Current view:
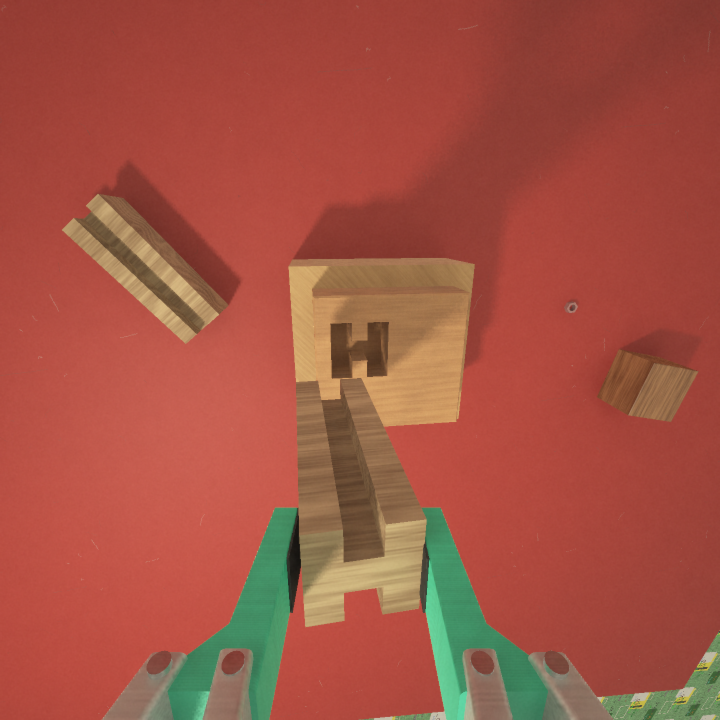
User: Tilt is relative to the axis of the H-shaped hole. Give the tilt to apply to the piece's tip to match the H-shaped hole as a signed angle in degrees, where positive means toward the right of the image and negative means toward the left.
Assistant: +2°
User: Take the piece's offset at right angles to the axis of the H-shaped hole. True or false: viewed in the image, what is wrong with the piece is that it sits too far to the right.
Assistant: False
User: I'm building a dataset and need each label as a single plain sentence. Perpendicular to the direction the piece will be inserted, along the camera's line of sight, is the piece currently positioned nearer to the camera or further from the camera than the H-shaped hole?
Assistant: It is positioned further from the camera.
